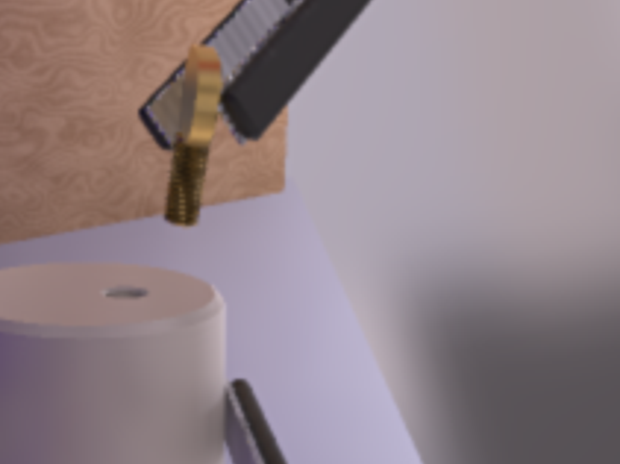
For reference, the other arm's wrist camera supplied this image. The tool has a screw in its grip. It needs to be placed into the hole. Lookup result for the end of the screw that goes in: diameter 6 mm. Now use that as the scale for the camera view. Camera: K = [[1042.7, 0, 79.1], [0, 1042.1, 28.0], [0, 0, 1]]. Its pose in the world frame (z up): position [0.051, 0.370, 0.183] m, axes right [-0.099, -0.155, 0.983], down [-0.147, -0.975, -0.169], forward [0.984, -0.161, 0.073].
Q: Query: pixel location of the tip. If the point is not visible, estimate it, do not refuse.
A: [180, 220]
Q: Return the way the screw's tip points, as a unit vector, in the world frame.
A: [0.05, -0.96, -0.28]
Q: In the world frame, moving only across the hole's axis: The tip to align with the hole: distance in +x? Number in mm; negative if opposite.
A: +6
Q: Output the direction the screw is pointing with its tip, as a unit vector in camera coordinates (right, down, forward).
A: [-0.13, 0.97, 0.19]
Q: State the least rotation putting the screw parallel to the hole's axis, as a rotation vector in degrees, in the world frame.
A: [-6, 3, -12]
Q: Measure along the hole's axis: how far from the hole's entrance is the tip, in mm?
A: 13 mm
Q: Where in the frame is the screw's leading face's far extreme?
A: [180, 214]
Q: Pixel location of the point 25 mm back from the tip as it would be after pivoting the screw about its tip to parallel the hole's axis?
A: [179, 66]
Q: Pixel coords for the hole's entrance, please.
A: [125, 292]
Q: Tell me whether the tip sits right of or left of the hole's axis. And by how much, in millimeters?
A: right, 9 mm
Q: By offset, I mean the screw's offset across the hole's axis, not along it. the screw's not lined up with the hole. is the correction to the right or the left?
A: to the left
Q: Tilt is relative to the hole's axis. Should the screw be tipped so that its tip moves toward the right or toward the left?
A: Its tip should move toward the right.
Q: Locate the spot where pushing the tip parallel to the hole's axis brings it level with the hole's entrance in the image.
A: [180, 299]
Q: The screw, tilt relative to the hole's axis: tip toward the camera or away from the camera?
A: away
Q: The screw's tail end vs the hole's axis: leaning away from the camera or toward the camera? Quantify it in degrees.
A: toward, 11°
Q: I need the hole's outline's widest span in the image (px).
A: 41 px
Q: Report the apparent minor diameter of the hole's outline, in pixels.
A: 10 px
